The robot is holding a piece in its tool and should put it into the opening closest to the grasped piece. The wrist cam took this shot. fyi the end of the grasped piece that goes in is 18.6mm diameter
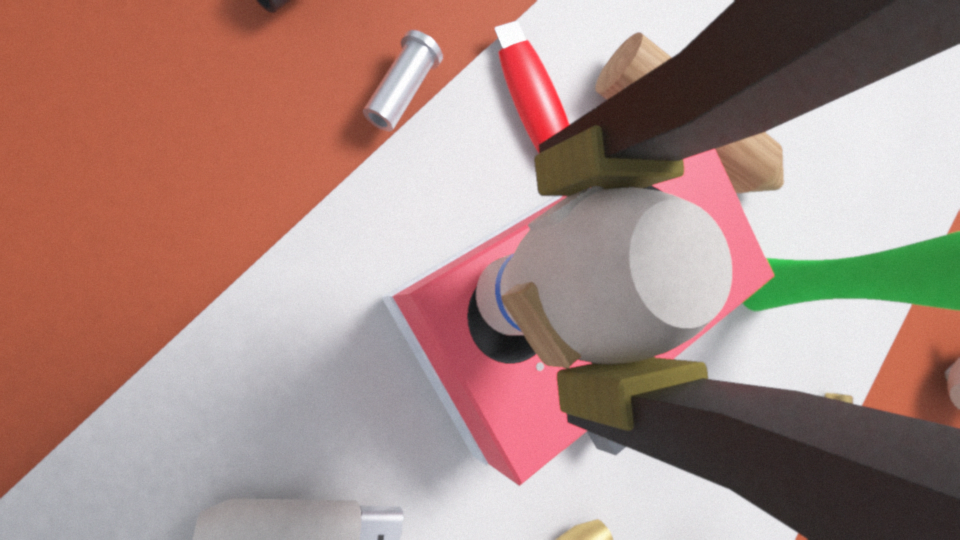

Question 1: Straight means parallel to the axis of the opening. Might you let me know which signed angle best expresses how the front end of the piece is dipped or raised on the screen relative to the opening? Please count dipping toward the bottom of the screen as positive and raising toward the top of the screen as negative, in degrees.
+3°
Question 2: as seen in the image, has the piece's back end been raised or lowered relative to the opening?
it's been raised.
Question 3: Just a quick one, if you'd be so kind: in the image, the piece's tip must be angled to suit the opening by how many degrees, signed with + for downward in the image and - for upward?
-3°
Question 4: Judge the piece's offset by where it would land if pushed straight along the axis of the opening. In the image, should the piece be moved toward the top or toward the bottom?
Bottom
